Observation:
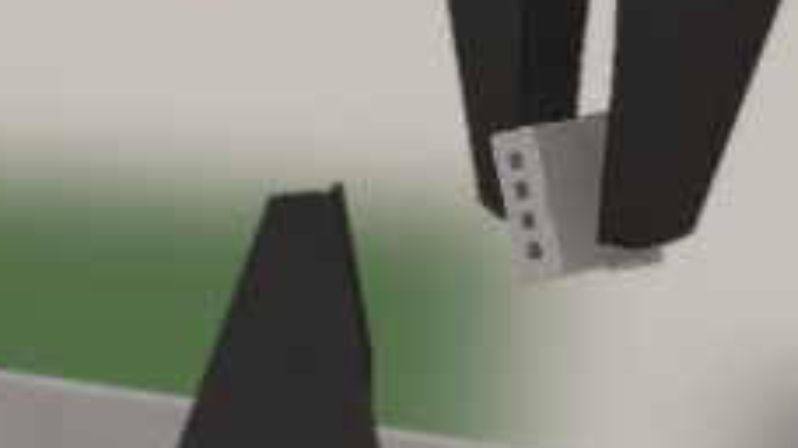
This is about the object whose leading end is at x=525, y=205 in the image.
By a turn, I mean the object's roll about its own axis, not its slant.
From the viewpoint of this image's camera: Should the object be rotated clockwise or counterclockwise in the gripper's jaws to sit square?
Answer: clockwise
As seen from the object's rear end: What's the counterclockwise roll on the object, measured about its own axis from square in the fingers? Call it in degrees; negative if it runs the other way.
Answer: -20
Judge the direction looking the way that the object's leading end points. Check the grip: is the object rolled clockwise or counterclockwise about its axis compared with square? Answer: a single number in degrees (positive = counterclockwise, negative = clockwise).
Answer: -20
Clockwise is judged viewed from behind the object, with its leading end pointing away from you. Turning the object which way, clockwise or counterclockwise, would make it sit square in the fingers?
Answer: counterclockwise
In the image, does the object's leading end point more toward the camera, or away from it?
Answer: toward
